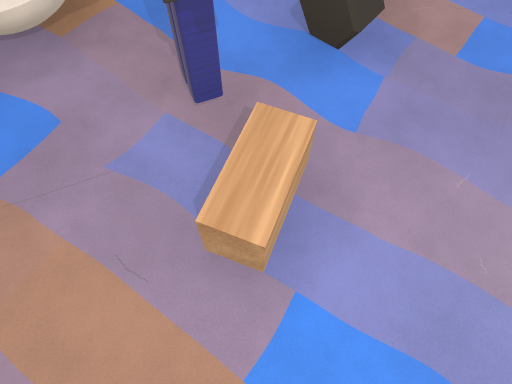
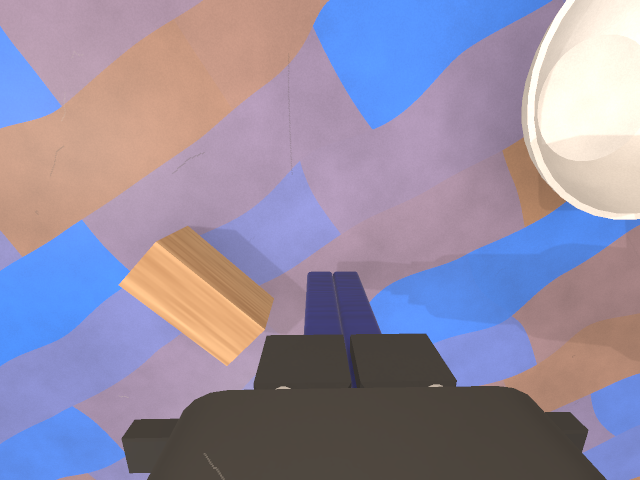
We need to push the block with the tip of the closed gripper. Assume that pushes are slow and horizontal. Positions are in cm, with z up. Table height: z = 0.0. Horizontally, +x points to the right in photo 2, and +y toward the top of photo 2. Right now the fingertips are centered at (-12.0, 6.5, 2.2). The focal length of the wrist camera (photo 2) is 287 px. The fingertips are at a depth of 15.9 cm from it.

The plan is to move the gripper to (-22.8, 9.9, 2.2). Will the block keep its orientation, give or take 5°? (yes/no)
no
